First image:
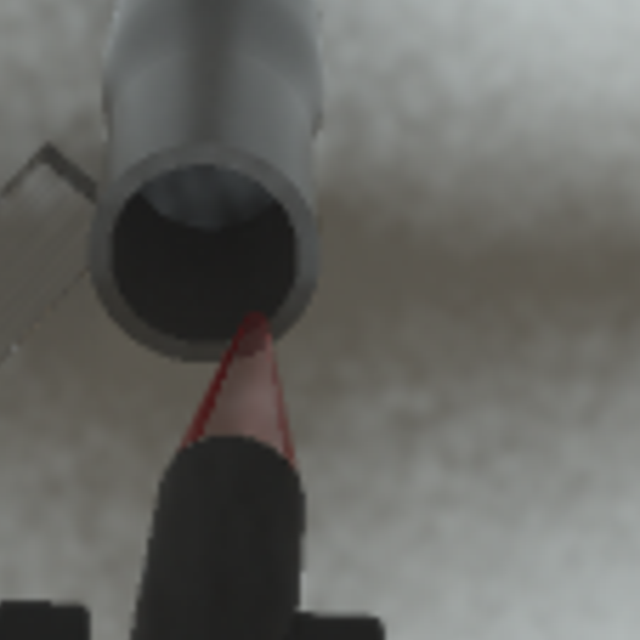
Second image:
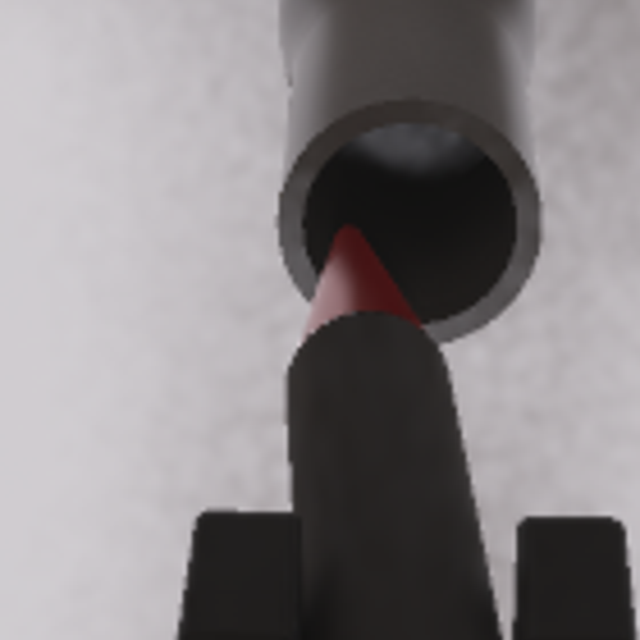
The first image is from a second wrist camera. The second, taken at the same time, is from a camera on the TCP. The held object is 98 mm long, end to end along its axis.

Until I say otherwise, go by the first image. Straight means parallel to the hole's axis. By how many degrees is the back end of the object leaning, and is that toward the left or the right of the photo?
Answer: 3°, toward the left.
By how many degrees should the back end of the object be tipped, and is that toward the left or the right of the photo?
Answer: 3°, toward the right.
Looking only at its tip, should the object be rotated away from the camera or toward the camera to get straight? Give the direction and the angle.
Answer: Away from the camera, 3°
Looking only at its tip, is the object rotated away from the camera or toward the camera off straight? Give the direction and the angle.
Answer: Toward the camera, 3°
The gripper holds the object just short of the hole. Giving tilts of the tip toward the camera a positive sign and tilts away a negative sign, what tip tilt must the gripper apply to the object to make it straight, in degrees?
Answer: -3°
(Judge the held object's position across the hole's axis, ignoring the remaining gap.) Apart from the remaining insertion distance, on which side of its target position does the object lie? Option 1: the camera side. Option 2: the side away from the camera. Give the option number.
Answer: 2
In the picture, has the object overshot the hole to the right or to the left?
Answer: It has overshot to the right.
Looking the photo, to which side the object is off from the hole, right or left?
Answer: Right
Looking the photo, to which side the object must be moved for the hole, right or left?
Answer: Left
